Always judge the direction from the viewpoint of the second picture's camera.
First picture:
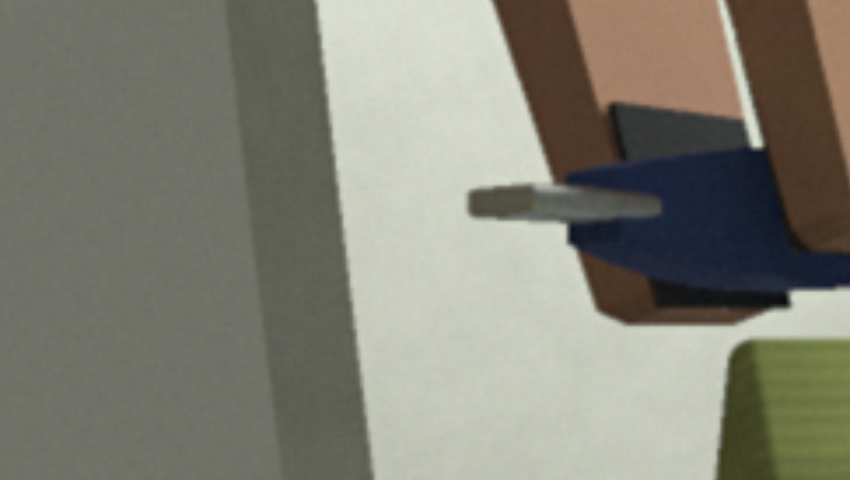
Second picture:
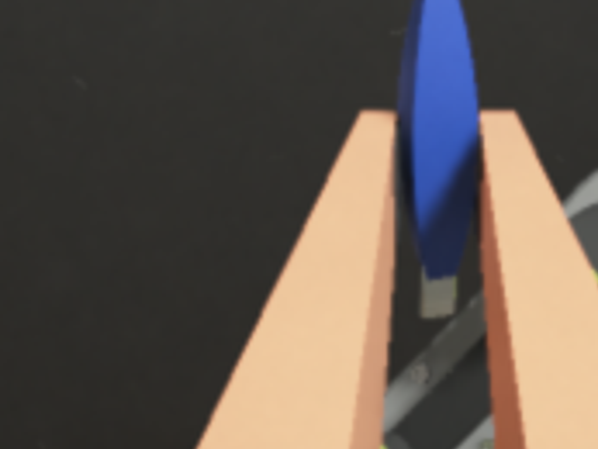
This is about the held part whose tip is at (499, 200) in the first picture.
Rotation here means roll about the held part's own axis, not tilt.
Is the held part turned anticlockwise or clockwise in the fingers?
Anticlockwise
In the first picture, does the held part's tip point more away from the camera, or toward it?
Toward
